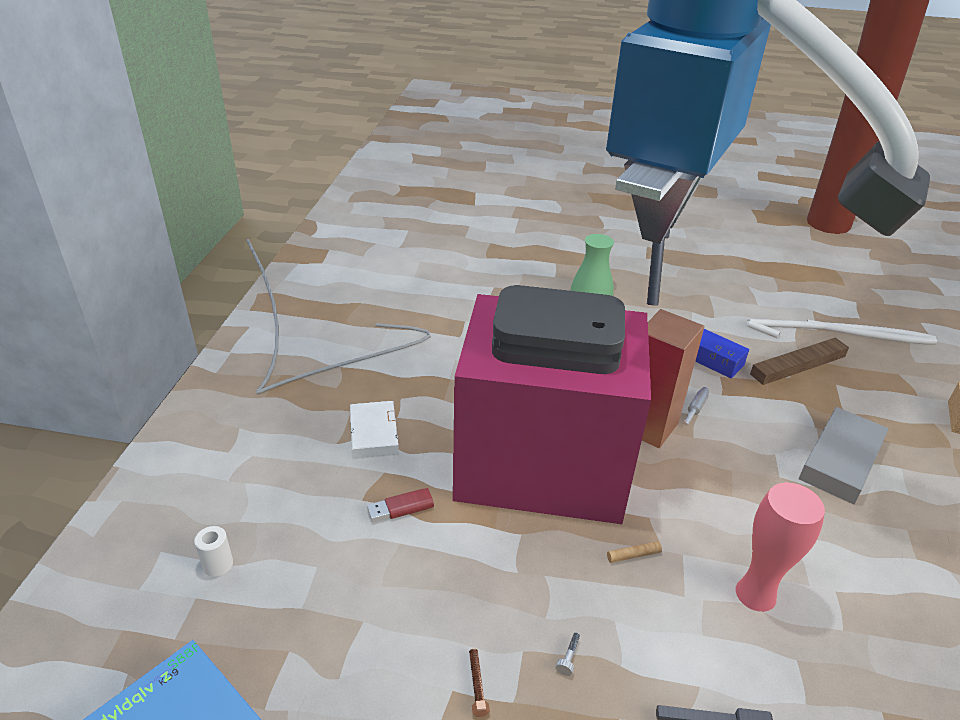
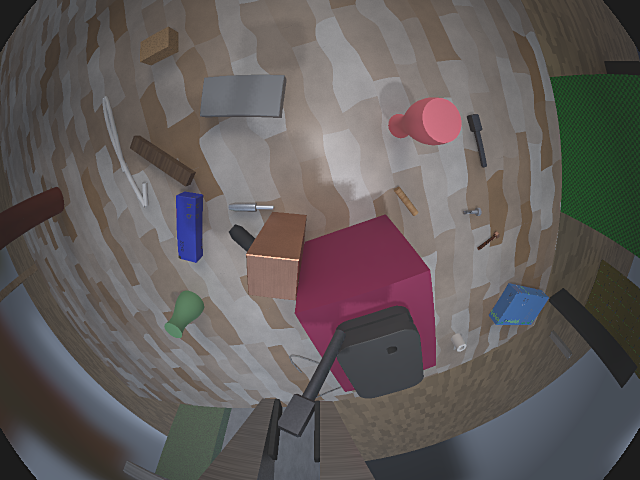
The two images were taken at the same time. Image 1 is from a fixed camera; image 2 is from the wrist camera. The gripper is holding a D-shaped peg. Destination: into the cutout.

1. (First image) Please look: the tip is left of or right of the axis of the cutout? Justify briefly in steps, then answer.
Tip at (652, 304), cutout at (598, 324)
Gap along the axis ≈ 2.4 mm
Pushed straight in, it lands at (651, 308)
Its miss has a component of 49.7 px right
Scale that way ≈ 1.7 px/mm
Offset = 49.7 / 1.7 = 29.2 mm
Answer: Right
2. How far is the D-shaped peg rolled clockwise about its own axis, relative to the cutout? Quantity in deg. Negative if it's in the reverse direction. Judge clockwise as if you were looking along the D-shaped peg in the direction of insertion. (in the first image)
21
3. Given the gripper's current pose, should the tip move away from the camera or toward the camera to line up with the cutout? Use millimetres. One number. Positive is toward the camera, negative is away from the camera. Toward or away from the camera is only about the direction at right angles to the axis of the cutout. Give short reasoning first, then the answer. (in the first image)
The first image: tip at (652, 304), cutout at (598, 324)
The second image: tip at (340, 332), cutout at (391, 350)
Let g be the gap along the axis, d the offset away from the first image's camera, and s the offset to the right in the first image
s ≈ 29.2 mm
In the first image it looks 16.4 mm out along the axis: 0.82 g + 0.57 d - 0.02 s = 16.4
In the second image it looks -23.0 mm across the axis (right is positive): -0.99 d + 0.11 s = -23.0
Solving: g = 2.3 mm, d = 26.5 mm
Answer: 26.5
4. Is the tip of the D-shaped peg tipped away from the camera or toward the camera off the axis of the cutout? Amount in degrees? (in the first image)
27° toward
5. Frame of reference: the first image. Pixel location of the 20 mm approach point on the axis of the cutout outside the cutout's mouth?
(602, 295)
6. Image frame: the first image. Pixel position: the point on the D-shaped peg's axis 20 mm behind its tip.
(655, 271)
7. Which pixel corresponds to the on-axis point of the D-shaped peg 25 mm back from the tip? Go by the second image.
(320, 373)
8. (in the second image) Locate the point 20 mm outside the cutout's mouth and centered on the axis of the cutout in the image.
(398, 376)
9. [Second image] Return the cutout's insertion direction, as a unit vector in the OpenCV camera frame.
[0.00, -0.41, 0.91]
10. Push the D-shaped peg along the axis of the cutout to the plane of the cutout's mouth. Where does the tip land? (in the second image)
(339, 329)
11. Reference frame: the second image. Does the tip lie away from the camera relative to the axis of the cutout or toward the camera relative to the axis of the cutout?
Toward
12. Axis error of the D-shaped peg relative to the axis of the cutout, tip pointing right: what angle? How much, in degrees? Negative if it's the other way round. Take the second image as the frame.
27
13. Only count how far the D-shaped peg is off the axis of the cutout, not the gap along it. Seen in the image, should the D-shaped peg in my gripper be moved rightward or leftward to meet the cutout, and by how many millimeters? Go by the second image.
Rightward, 26.4 mm
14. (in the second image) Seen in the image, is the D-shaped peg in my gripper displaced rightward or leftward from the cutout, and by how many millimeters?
Leftward, 26.4 mm
